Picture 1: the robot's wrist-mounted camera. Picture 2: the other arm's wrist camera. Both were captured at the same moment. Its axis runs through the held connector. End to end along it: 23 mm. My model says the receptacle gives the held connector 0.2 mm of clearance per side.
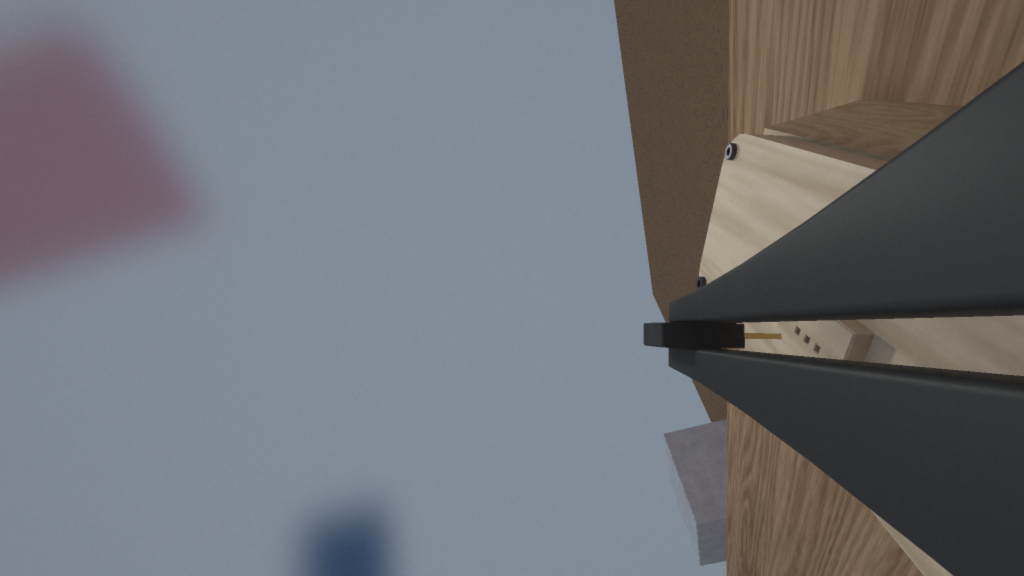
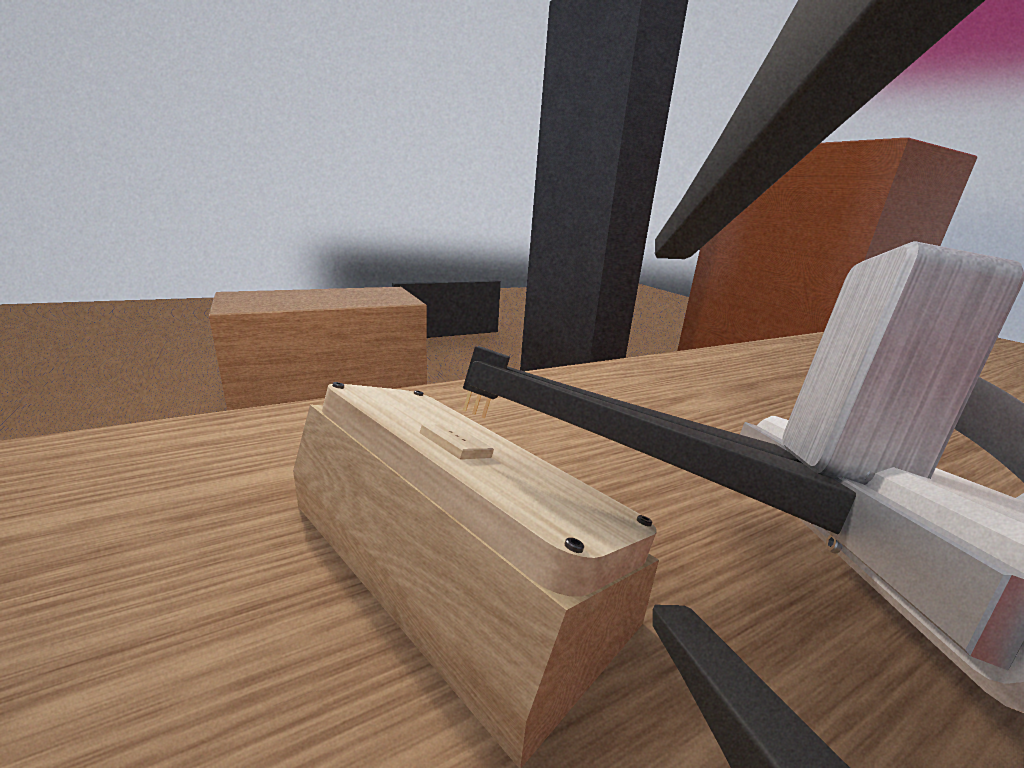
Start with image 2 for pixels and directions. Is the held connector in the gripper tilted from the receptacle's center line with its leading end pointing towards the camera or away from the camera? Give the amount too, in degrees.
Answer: Away, 2 degrees
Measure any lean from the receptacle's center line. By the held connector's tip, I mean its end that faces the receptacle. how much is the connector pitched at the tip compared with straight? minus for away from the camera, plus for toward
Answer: -2°
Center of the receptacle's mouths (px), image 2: (457,435)
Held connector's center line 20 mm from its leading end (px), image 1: (665,334)
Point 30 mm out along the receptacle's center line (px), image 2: (483,352)
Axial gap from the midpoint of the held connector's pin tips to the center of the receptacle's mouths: 0.9 cm
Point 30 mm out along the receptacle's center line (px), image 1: (655,332)
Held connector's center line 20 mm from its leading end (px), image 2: (490,358)
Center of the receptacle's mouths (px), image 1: (806,339)
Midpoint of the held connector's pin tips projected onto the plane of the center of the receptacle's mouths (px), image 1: (816,338)
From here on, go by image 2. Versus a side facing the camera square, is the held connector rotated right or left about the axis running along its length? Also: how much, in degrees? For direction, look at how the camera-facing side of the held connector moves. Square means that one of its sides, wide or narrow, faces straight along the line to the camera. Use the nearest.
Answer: Left, 14 degrees
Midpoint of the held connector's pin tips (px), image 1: (769,336)
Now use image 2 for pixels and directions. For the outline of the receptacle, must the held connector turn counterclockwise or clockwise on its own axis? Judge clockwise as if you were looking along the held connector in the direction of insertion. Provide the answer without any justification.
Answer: Clockwise
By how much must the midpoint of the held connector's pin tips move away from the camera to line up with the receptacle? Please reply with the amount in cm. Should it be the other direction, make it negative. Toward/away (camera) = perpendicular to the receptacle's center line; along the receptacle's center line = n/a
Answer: 0.0
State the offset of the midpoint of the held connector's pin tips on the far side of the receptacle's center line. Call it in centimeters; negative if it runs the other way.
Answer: 0.0
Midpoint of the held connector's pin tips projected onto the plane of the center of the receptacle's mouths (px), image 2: (466,438)
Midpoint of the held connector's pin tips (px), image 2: (473,414)
